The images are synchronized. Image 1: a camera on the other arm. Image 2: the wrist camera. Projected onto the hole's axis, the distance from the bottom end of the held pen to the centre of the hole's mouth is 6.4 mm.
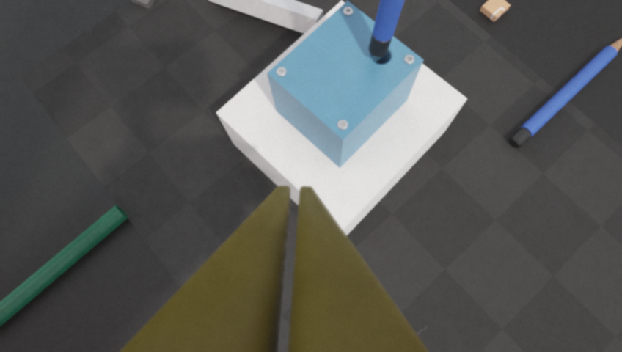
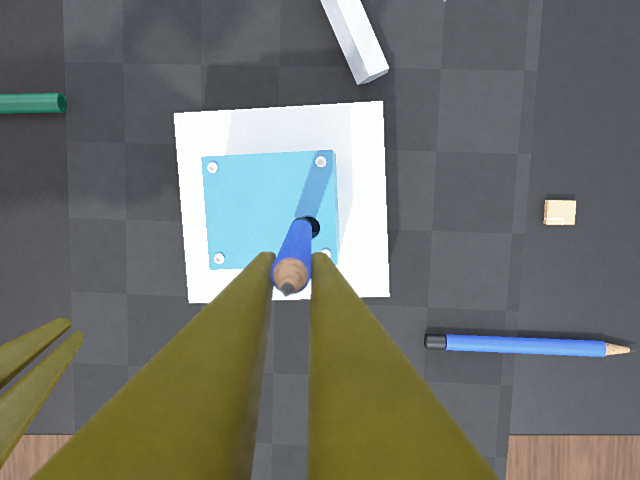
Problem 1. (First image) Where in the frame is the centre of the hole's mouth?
(381, 54)
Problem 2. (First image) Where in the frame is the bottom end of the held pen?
(377, 50)
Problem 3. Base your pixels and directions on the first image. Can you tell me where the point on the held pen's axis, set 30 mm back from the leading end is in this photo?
(389, 8)
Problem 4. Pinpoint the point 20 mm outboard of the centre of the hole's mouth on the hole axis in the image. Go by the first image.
(386, 31)
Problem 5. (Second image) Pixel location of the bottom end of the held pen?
(301, 227)
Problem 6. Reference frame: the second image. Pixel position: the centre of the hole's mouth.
(308, 228)
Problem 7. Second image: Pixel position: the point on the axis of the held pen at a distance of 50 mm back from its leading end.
(298, 241)
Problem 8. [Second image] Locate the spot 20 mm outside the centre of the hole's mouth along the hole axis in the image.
(304, 232)
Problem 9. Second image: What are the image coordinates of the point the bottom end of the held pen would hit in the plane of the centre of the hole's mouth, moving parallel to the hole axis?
(302, 226)
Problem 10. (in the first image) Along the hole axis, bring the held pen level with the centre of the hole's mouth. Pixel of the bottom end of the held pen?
(376, 57)
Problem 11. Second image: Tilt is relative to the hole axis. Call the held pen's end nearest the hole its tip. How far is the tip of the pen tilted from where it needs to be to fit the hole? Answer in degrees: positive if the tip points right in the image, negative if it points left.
-4°
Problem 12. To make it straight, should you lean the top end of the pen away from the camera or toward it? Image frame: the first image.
toward
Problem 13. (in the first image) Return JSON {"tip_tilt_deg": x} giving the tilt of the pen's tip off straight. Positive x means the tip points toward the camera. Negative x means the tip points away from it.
{"tip_tilt_deg": 3}
